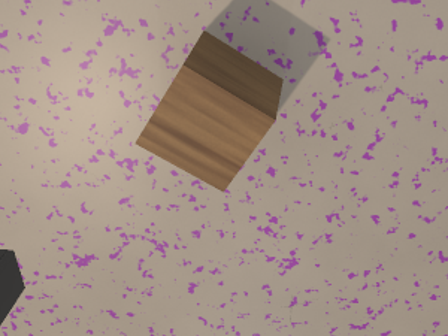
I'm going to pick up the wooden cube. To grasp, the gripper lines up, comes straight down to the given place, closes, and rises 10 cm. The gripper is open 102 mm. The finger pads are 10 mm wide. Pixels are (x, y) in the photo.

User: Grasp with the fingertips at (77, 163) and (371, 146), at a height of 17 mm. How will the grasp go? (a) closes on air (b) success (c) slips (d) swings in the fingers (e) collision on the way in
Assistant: c
